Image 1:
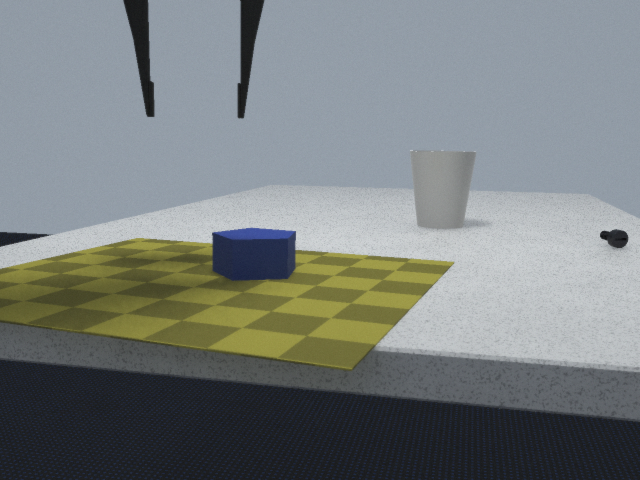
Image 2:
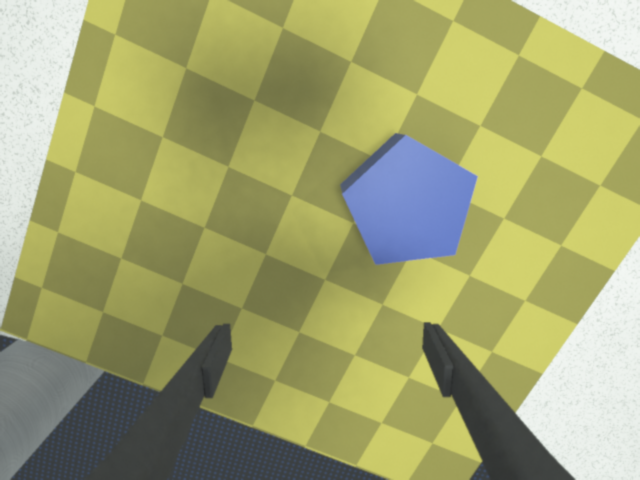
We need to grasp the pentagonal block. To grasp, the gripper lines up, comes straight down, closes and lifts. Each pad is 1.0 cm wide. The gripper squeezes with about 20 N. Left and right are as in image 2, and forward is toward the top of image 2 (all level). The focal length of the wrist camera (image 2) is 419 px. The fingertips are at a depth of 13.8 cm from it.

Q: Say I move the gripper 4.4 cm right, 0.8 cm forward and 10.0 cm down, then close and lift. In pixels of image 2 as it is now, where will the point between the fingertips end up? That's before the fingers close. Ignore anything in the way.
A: (405, 232)

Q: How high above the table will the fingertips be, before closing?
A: 2.4 cm

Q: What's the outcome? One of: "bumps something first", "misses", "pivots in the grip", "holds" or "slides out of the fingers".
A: holds
